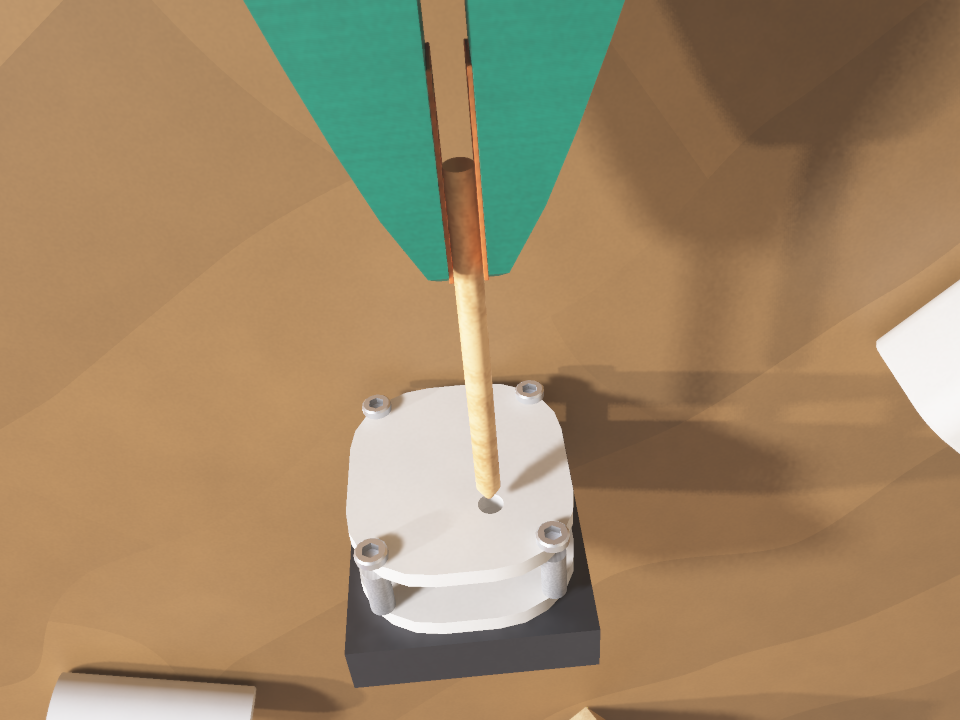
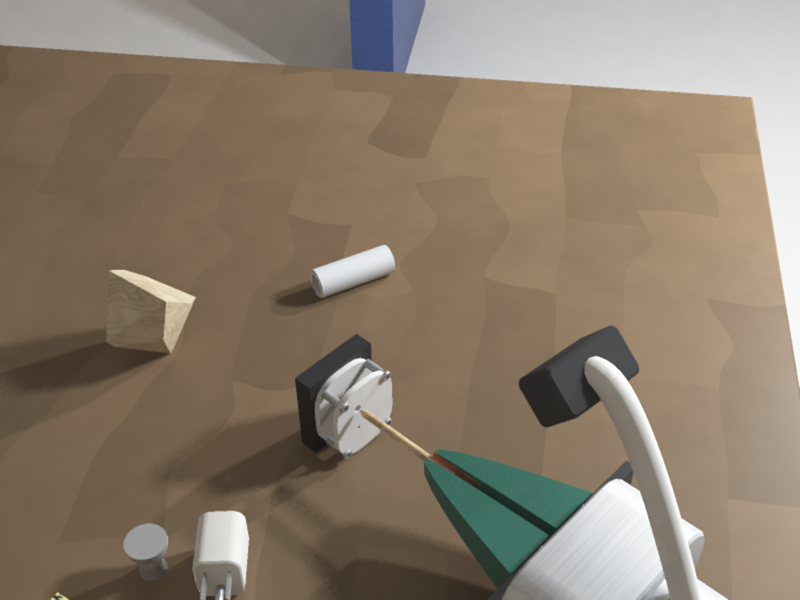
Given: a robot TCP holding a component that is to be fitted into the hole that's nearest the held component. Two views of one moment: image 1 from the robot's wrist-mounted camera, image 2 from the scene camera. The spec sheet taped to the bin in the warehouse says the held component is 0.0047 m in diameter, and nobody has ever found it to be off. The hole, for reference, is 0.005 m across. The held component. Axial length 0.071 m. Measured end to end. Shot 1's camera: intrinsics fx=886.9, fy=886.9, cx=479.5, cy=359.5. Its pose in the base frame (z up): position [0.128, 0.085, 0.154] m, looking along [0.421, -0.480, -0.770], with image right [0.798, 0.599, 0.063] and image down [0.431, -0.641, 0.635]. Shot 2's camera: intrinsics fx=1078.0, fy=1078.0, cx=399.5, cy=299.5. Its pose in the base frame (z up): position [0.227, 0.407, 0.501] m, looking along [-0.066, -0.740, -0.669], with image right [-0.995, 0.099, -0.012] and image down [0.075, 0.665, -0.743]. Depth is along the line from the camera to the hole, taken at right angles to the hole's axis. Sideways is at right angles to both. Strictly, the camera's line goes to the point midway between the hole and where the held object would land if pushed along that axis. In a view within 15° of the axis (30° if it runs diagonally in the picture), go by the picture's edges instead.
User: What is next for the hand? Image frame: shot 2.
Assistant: It's lined up and straight, so push it straight in.
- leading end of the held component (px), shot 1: [489, 494]
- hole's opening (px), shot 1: [490, 503]
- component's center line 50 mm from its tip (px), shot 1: [469, 283]
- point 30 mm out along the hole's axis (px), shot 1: [479, 389]
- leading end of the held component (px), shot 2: [361, 410]
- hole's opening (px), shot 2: [357, 408]
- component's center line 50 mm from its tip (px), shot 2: [425, 456]
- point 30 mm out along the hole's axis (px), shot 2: [395, 435]
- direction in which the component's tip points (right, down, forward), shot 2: [-0.73, -0.45, 0.52]
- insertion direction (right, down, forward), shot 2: [-0.73, -0.45, 0.52]
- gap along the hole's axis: 3 mm
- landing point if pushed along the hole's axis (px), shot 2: [357, 408]
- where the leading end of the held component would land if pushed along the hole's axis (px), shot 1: [490, 504]
